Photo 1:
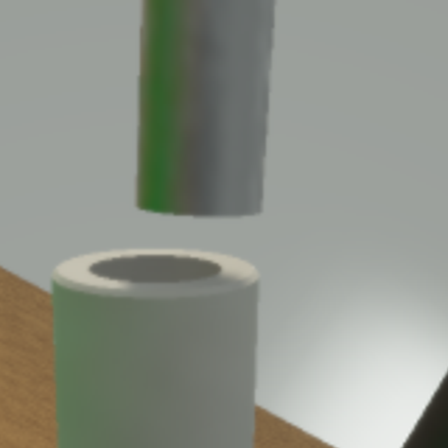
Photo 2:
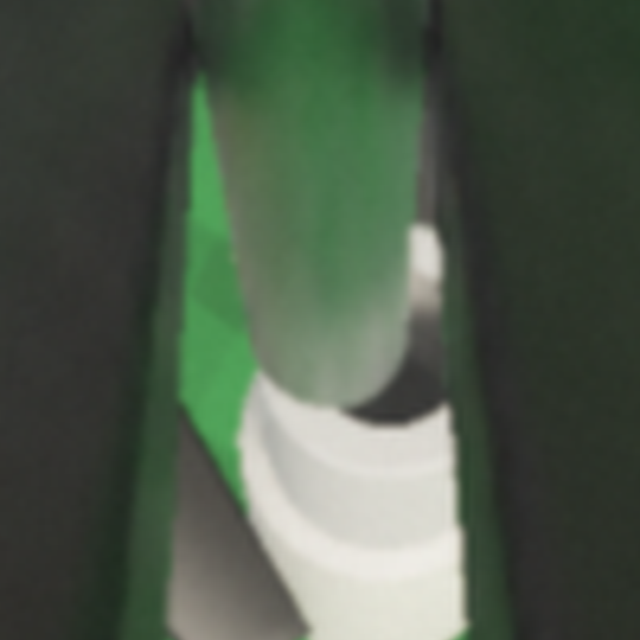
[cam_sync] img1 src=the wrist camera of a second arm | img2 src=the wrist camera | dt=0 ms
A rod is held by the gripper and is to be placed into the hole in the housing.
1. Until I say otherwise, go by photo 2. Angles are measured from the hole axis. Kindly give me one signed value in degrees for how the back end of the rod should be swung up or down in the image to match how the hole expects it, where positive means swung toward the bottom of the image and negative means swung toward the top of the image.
-4°

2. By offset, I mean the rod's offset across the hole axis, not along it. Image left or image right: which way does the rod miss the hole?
Image left

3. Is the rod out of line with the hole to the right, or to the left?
left
